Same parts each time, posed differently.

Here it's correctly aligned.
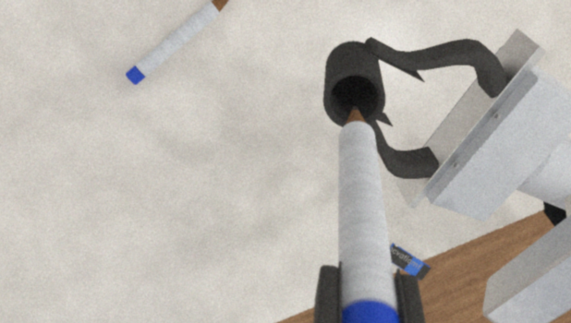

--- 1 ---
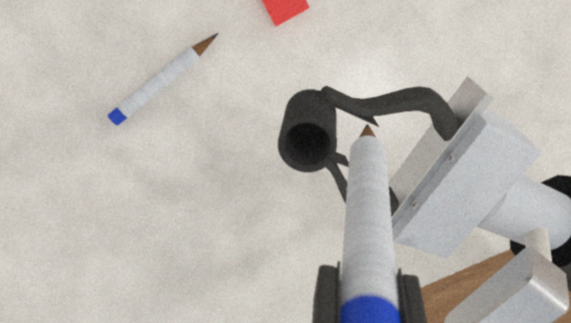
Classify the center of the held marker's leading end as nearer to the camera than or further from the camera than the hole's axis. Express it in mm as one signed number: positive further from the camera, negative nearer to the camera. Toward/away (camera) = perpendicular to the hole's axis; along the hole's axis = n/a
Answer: -12.1

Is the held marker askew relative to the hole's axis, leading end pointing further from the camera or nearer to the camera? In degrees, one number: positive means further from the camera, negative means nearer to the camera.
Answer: +1

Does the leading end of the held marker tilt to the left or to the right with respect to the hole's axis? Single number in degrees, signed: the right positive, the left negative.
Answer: +3

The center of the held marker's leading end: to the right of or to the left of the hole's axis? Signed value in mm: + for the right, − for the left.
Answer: +26.6

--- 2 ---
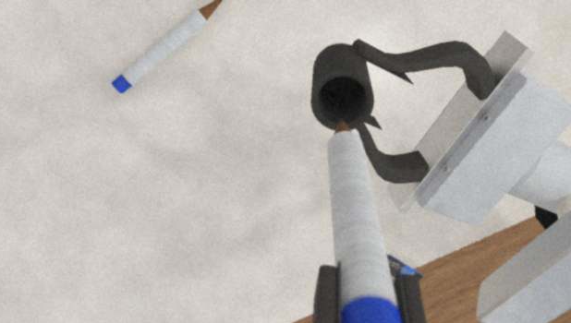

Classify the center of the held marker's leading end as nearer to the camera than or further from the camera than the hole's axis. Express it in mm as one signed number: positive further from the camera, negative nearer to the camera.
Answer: +6.5

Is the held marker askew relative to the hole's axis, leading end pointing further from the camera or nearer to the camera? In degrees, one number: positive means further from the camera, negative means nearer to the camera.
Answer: +2

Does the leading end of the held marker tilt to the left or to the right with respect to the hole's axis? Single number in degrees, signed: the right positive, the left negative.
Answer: -2

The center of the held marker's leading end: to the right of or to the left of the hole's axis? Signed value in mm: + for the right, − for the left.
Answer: -1.2

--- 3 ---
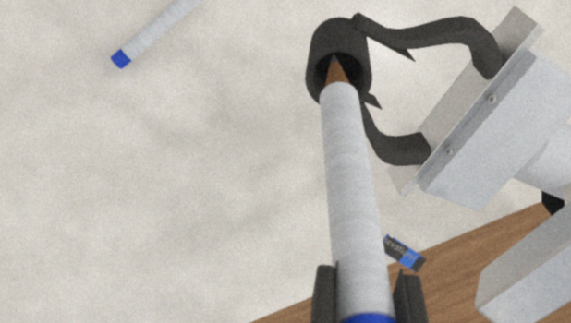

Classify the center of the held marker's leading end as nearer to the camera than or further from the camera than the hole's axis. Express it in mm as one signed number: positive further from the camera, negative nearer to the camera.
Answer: -9.5

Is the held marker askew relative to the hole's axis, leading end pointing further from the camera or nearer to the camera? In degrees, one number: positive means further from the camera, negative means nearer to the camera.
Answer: -11

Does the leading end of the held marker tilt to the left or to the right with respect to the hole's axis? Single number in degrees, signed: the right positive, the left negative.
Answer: -4

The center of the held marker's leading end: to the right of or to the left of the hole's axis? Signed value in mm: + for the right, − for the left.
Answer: -2.1

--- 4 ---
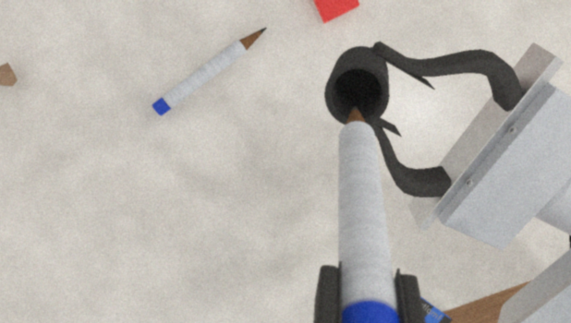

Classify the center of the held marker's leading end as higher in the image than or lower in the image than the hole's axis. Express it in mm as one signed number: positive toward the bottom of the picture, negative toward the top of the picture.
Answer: +4.9

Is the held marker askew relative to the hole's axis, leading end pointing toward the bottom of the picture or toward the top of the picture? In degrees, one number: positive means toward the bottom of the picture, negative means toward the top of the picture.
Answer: -8

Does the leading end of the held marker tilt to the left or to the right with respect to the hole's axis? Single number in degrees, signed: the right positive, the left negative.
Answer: -4

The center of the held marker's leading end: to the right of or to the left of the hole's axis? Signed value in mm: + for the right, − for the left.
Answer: -0.7

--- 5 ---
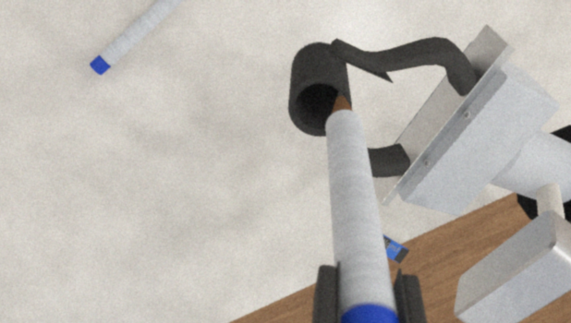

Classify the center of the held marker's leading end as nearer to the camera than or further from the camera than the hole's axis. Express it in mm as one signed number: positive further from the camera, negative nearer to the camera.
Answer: -6.9

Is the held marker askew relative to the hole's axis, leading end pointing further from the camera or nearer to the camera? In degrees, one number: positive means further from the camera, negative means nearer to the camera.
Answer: 0

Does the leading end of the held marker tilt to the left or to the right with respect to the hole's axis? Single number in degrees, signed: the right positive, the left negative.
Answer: -1

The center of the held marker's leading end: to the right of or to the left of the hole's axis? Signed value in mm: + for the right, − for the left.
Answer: +8.7

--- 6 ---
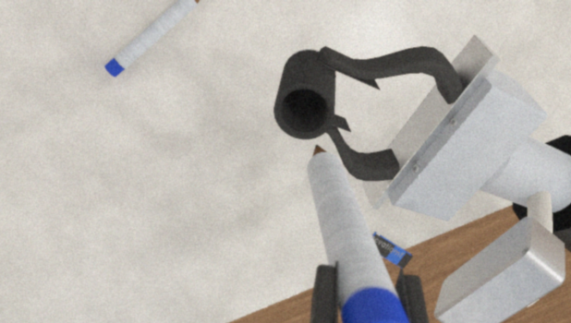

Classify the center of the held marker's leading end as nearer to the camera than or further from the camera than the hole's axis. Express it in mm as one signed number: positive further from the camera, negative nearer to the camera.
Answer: +9.3

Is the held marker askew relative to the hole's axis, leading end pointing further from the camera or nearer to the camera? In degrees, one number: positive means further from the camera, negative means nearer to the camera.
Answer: +13

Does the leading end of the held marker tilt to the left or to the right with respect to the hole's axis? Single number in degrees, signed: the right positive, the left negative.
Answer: -7

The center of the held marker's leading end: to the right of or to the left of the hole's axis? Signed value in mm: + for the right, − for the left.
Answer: +7.2

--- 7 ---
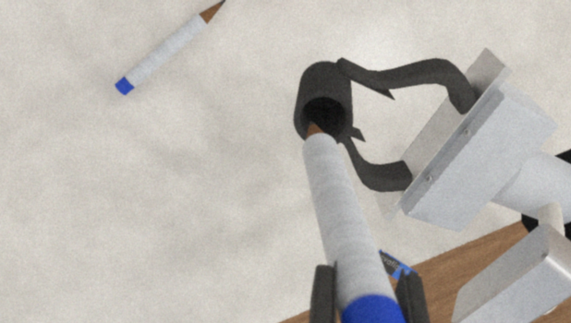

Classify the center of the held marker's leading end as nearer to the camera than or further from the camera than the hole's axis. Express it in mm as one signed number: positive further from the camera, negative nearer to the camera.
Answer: -3.5

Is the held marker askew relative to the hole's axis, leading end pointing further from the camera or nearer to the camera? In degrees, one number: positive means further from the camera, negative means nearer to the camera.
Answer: +4

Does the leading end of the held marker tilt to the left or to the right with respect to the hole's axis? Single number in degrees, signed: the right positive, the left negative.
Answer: -9

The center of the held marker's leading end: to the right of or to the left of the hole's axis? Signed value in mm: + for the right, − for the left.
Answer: -5.1
